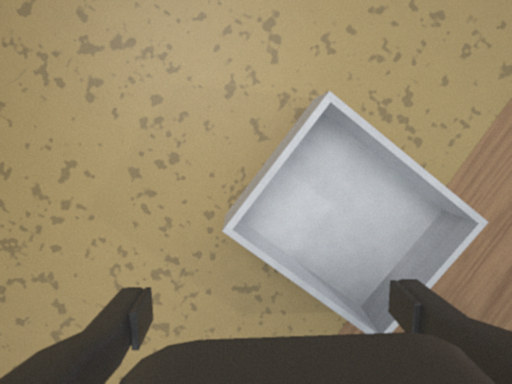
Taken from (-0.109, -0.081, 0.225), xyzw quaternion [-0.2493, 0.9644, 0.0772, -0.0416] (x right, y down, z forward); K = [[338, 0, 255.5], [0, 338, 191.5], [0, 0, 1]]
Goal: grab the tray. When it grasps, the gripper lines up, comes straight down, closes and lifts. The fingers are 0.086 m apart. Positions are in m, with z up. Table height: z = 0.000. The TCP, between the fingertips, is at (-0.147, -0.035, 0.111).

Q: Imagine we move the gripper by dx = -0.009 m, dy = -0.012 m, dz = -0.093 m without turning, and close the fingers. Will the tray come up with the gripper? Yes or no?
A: Yes

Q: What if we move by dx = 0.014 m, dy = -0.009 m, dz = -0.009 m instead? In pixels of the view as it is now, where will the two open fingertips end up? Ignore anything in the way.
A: (134, 256) and (360, 250)

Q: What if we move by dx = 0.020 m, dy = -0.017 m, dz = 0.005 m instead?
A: (115, 241) and (372, 235)

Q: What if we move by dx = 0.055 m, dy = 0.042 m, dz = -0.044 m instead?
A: (33, 279) and (211, 274)

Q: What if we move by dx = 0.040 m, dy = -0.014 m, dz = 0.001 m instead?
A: (63, 219) and (317, 214)

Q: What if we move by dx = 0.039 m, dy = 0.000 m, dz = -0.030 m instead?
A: (89, 230) and (287, 225)

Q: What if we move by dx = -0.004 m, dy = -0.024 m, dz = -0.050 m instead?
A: (209, 216) and (379, 213)

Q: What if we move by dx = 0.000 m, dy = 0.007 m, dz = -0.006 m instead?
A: (148, 310) and (372, 303)

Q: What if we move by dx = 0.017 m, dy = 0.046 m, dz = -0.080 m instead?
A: (127, 288) and (269, 284)
